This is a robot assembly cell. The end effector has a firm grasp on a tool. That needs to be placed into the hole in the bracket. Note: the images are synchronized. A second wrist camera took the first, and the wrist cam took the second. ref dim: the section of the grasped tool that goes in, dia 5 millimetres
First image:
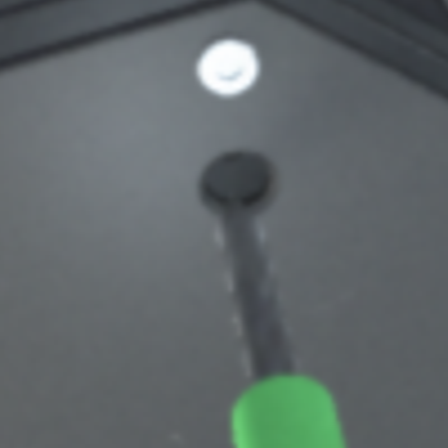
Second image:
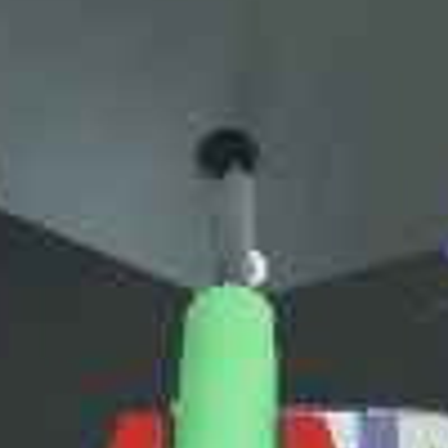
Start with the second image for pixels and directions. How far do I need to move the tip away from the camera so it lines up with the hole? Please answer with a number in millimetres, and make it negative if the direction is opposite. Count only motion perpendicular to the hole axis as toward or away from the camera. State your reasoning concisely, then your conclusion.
The second image: tip at x=235, y=165, hole at x=226, y=160
The first image: tip at x=230, y=194, hole at x=239, y=185
Let g be the gap along the axis, d the offset away from the second image's camera, and s the offset to the right in the second image
s ≈ 1.2 mm
In the second image it looks 0.7 mm out along the axis: 0.42 g + 0.91 d - 0.01 s = 0.7
In the first image it looks 0.8 mm out along the axis: 0.54 g - 0.81 d - 0.22 s = 0.8
Solving: g = 1.9 mm, d = -0.1 mm
Answer: 0.1
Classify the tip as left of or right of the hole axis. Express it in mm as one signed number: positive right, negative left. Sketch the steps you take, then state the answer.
Tip at x=235, y=165, hole at x=226, y=160
Gap along the axis ≈ 1.8 mm
Pushed straight in, it lands at x=235, y=160
Its miss has a component of 9.1 px right
Scale that way ≈ 7.28 px/mm
Offset = 9.1 / 7.28 = 1.2 mm
Answer: 1.2
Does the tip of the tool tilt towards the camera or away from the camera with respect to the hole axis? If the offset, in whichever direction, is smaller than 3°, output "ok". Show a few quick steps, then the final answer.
Tip at x=235, y=165
50 mm back along its center line: x=227, y=387
If it were straight, that would be at x=236, y=384
The difference has a component of 3.0 px away from the camera
At about 8.08 px/mm, that's 3.0 / 8.08 = 0.4 mm
Its rear end leans asin(0.4 / 50) = 0° that way
Answer: ok
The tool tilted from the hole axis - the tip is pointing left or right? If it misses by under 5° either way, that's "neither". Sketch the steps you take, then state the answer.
Tip at x=235, y=165
50 mm back along its center line: x=227, y=387
If it were straight, that would be at x=236, y=384
The difference has a component of 9.3 px left
At about 10.04 px/mm, that's 9.3 / 10.04 = 0.9 mm
Its rear end leans asin(0.9 / 50) = 1° that way, so its tip points right
Answer: neither
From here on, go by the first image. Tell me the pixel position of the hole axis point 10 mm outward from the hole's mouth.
x=249, y=233
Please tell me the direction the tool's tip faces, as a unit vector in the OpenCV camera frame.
[-0.03, -0.63, 0.78]
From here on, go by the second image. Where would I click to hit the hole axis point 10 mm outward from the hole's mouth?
x=226, y=194
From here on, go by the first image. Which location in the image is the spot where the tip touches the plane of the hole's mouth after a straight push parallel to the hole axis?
x=228, y=186
